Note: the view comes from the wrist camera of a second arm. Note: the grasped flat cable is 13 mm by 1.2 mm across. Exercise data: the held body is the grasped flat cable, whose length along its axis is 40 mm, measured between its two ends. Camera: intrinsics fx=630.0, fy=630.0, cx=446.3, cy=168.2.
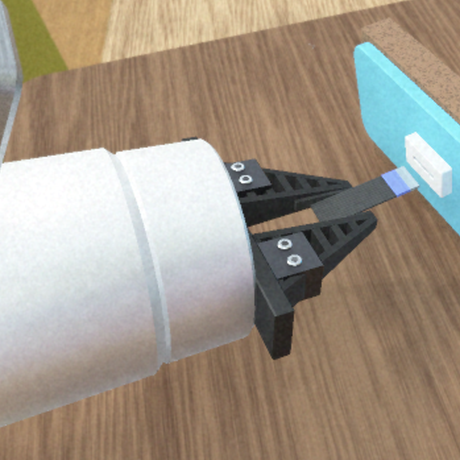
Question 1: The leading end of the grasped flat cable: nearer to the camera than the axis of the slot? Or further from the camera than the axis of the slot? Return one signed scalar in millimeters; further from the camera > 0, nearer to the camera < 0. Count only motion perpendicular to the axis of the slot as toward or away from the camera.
+1.0

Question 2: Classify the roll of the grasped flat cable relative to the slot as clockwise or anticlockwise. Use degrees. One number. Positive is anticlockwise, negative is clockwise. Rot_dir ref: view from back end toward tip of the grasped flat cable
+2

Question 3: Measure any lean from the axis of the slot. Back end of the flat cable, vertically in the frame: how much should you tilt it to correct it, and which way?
3°, down

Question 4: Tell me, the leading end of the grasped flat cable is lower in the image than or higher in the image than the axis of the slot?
Lower

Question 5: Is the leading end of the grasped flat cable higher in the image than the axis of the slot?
No

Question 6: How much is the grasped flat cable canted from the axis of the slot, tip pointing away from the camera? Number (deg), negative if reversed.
-2

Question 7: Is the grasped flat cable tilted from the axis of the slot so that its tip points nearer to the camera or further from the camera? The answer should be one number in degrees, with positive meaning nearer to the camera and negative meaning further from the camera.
+2
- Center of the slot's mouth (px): [422, 167]
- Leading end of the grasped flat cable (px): [411, 176]
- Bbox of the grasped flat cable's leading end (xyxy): [403, 165, 419, 187]
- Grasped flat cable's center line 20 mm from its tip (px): [365, 196]
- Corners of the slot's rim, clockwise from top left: [413, 155], [432, 175], [432, 179], [413, 159]
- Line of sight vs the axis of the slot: 68°
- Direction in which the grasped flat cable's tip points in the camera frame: [0.86, -0.37, 0.36]
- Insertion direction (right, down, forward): [0.82, -0.41, 0.40]
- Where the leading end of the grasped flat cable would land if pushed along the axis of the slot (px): [423, 170]
